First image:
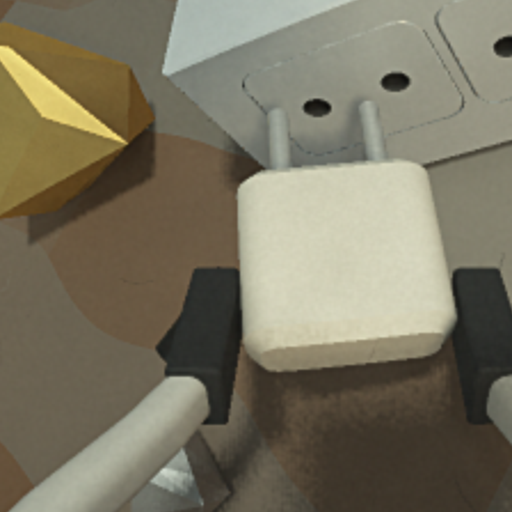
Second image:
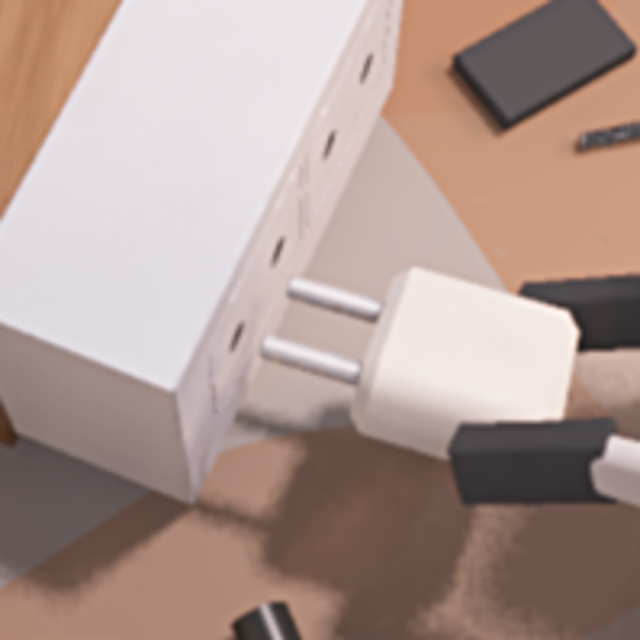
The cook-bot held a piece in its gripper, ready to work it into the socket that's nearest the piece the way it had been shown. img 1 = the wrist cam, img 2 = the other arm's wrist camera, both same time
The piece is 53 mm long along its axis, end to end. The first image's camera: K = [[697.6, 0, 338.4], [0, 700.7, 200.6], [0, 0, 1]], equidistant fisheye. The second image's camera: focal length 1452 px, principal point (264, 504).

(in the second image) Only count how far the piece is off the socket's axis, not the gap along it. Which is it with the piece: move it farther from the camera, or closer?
Move it farther from the camera, 7.0 mm.
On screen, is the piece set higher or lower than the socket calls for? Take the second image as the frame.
lower
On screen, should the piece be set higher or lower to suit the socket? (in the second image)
higher
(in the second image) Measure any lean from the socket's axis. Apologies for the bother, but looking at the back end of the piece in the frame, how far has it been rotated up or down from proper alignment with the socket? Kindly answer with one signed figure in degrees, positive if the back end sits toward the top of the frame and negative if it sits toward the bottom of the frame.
+4.6°
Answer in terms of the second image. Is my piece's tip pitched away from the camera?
No.
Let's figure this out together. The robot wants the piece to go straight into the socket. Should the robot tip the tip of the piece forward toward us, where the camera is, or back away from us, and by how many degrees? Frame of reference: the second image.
Back away from us, 4.3 degrees.
